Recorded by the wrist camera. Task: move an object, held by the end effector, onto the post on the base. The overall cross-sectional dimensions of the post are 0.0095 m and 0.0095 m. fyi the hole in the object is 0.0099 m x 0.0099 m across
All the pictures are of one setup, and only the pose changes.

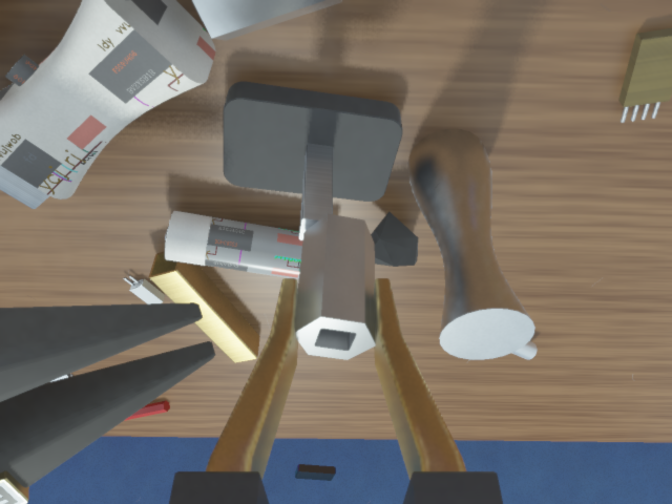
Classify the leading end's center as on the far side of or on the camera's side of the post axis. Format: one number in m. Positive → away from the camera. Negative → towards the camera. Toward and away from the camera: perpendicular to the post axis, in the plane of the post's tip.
0.0019
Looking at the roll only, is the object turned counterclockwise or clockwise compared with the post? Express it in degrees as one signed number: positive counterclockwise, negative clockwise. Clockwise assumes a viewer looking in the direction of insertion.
-3
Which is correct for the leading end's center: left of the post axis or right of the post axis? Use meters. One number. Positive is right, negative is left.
0.0075
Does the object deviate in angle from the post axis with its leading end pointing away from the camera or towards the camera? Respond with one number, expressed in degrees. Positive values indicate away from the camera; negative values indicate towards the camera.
-2
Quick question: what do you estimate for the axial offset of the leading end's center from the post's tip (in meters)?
0.0008 m

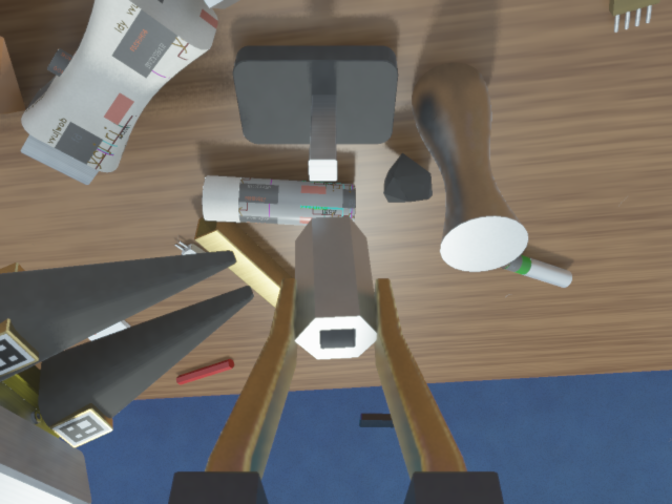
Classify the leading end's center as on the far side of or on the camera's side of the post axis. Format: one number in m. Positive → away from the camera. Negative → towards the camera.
0.0026
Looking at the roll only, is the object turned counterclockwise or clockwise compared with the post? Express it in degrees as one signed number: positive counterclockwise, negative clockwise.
0
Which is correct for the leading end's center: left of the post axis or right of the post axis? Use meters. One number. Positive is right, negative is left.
0.0030
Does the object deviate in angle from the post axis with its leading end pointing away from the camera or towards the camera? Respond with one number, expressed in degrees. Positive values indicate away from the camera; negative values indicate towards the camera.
3
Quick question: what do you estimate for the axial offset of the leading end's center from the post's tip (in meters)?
0.0289 m

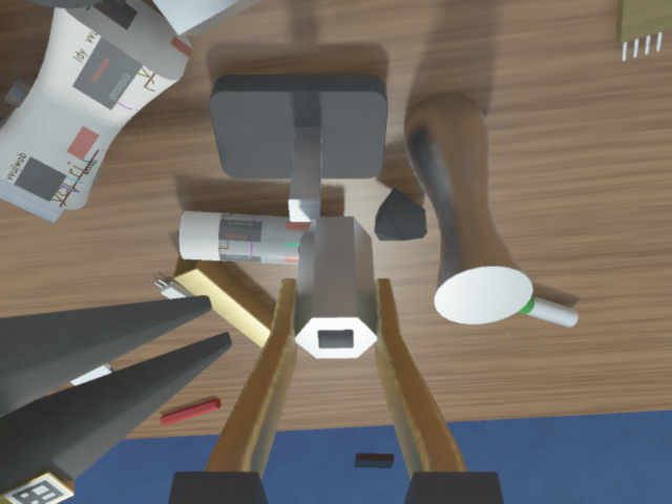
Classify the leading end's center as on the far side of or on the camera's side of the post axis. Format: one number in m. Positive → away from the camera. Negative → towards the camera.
0.0055
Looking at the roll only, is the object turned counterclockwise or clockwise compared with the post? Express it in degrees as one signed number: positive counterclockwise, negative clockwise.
2
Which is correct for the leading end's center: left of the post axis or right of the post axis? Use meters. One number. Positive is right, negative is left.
0.0100
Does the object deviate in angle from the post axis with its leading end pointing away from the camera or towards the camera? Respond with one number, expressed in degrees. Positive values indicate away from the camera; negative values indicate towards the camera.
0
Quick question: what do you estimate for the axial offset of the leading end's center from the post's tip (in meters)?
0.0062 m

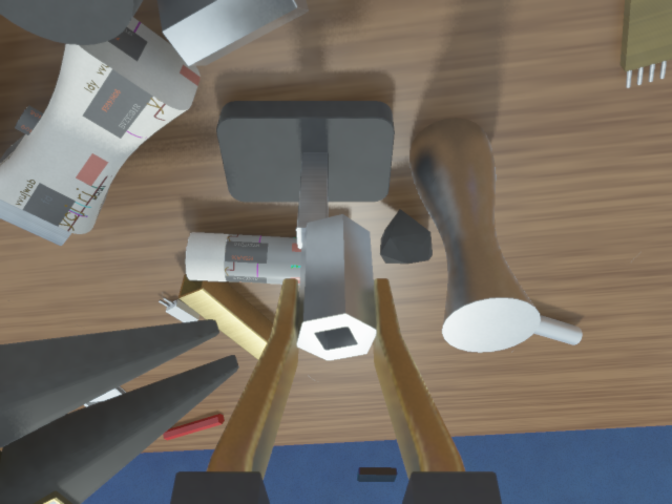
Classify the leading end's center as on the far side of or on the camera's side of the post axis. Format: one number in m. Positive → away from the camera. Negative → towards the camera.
-0.0004
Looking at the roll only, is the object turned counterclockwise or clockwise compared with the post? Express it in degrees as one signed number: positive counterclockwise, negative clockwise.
18
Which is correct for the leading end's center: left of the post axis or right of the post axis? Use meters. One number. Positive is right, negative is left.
0.0072
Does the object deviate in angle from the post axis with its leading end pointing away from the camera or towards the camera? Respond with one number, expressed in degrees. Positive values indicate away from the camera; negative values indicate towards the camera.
0
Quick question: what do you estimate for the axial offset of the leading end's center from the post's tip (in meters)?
0.0005 m

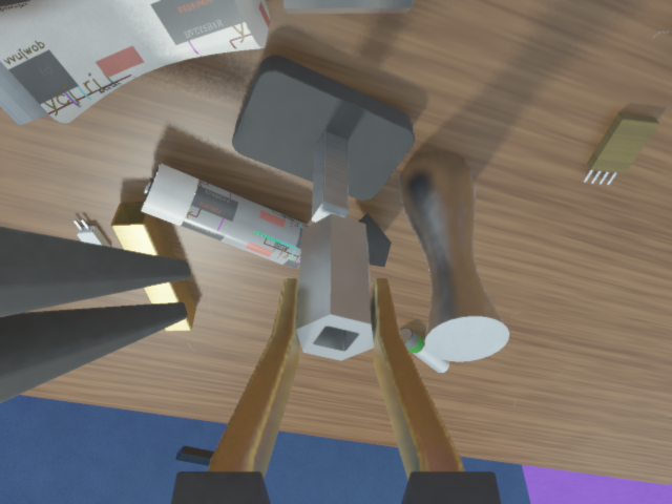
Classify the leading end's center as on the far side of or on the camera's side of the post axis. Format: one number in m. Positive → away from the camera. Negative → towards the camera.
0.0010
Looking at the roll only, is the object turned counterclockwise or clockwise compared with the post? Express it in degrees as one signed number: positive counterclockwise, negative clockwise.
4
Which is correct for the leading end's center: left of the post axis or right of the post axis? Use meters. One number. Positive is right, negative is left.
0.0019
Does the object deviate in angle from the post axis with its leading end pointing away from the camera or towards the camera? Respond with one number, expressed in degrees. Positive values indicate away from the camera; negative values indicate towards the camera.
0
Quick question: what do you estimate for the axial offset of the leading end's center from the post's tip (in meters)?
0.0095 m

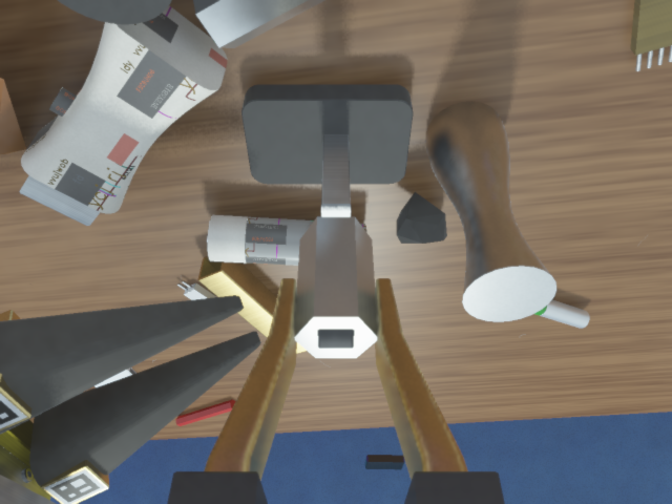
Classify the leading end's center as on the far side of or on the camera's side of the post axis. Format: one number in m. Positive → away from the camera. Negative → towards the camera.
0.0000
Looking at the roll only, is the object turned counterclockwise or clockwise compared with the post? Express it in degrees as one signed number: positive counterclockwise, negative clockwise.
0
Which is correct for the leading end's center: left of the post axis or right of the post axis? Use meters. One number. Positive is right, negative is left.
0.0000
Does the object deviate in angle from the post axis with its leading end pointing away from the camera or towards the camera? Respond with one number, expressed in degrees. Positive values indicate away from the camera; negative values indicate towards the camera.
0
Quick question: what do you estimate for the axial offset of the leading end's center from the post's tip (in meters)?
0.0112 m

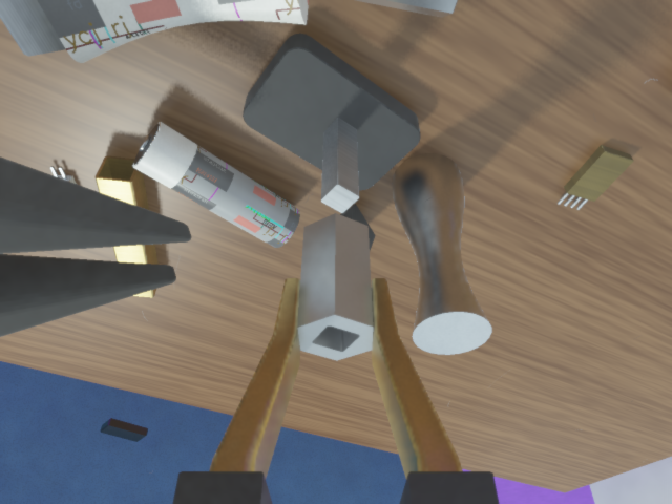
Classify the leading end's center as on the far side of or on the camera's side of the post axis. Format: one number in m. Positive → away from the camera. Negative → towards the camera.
0.0016
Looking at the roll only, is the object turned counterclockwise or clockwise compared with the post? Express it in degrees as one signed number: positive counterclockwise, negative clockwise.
9
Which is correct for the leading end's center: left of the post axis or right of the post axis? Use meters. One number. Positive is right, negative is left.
-0.0011
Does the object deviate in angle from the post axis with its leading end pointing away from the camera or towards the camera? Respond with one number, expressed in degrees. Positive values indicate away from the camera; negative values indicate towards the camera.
0
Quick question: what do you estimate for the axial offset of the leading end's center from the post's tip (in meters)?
0.0164 m

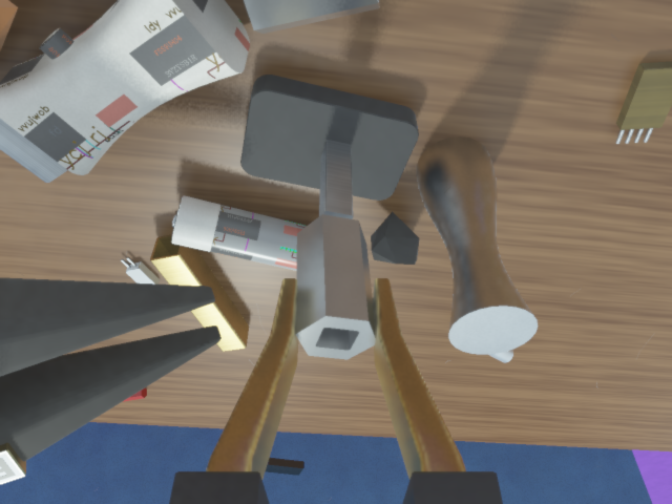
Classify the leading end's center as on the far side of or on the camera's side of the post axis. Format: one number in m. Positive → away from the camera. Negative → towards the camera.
-0.0008
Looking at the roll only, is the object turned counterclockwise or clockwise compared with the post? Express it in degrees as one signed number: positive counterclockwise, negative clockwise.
0
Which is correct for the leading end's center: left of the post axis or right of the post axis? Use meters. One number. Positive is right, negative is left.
-0.0011
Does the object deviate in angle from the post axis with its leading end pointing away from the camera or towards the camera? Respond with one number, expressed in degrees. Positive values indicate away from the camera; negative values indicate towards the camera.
0
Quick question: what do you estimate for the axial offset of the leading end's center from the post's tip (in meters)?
0.0075 m
